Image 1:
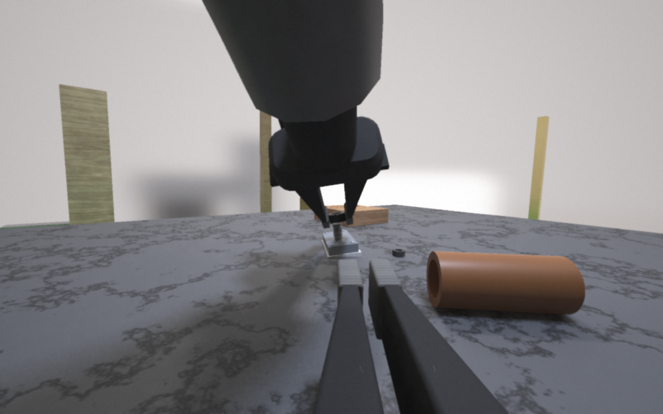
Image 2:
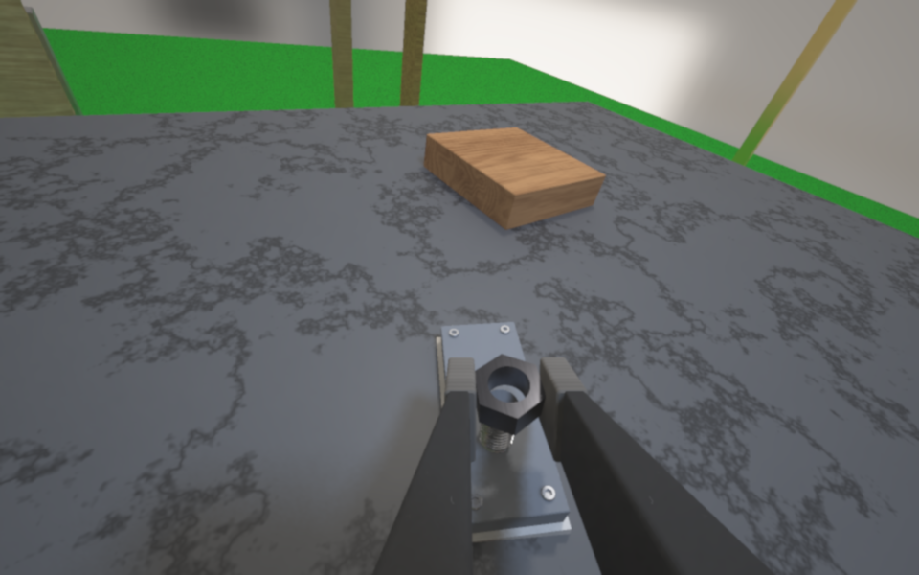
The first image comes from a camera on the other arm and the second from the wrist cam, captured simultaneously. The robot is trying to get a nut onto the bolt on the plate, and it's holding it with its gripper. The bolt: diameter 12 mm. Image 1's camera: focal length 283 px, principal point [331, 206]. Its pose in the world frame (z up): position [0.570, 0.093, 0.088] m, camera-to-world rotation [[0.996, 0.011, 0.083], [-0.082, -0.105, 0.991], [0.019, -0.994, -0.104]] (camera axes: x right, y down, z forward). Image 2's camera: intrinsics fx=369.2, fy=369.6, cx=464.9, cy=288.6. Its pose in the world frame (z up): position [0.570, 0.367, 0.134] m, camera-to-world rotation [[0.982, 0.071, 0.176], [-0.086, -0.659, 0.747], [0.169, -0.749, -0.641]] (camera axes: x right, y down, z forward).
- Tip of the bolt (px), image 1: [336, 223]
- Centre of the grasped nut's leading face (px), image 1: [337, 221]
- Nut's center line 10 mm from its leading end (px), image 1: [336, 213]
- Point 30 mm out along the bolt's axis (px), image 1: [333, 198]
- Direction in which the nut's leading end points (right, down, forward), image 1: [0.15, 0.98, 0.12]
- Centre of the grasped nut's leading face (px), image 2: [506, 402]
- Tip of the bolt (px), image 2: [501, 404]
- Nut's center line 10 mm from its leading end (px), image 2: [509, 384]
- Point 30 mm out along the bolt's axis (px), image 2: [513, 342]
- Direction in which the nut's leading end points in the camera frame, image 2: [0.00, 0.75, 0.66]
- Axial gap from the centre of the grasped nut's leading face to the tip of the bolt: 1.7 mm
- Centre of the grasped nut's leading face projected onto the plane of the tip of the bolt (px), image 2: [505, 405]
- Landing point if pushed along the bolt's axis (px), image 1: [337, 222]
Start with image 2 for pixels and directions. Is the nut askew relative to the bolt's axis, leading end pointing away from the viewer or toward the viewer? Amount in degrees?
Away, 1°
